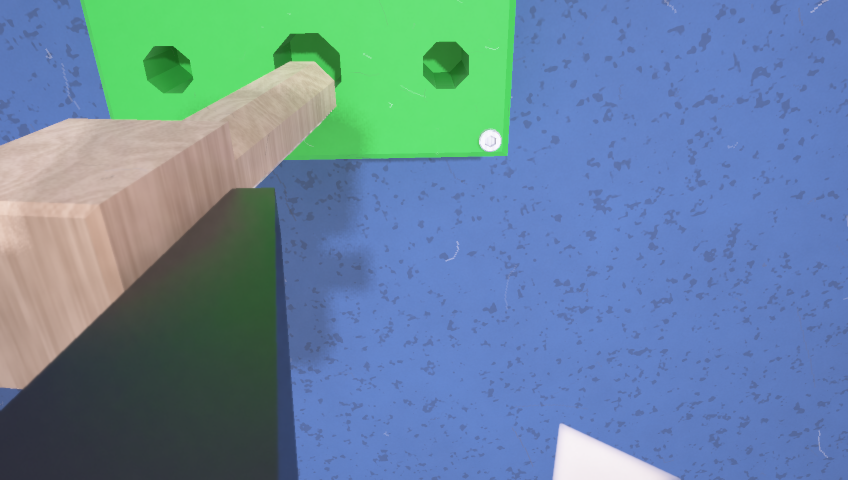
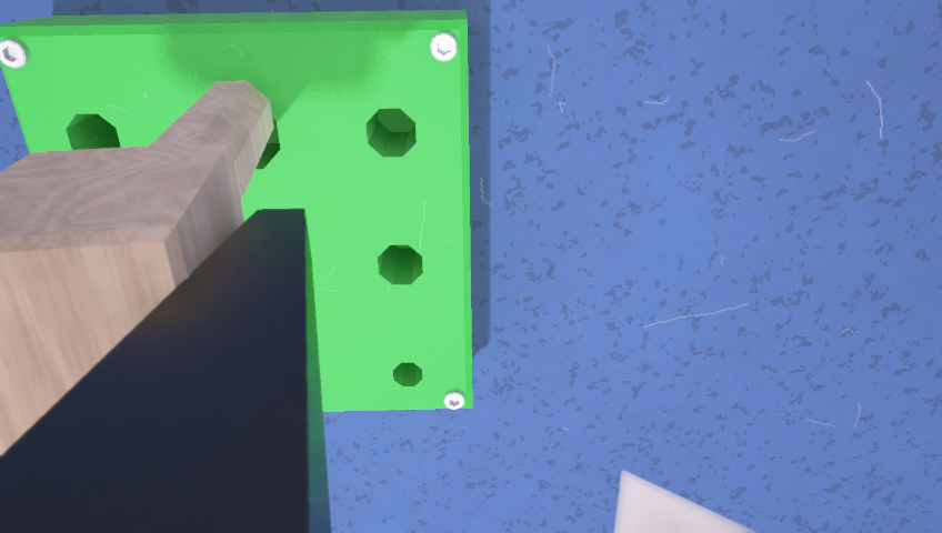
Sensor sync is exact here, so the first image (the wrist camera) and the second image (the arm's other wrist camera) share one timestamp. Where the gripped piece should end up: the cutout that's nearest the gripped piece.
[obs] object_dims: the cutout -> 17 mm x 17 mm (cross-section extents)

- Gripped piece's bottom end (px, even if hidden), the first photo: (306, 92)
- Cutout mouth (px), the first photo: (307, 67)
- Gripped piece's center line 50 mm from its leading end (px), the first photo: (224, 153)
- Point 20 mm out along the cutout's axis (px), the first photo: (293, 83)
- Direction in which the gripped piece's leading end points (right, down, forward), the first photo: [0.12, -0.45, 0.89]
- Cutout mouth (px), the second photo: (243, 135)
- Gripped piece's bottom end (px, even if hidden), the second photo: (237, 114)
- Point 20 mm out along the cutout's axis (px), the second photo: (215, 160)
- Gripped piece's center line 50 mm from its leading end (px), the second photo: (189, 182)
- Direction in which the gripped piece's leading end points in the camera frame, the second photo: [-0.16, -0.43, 0.89]
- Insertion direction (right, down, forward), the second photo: [-0.02, -0.45, 0.89]
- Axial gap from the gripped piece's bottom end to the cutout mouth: 3 mm
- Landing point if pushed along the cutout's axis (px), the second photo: (240, 112)
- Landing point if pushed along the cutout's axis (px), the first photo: (308, 90)
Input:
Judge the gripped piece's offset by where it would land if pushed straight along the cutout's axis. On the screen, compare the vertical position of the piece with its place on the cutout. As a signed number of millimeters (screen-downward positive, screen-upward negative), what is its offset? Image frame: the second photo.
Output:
-6 mm
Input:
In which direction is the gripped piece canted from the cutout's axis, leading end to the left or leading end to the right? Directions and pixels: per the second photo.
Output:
Left
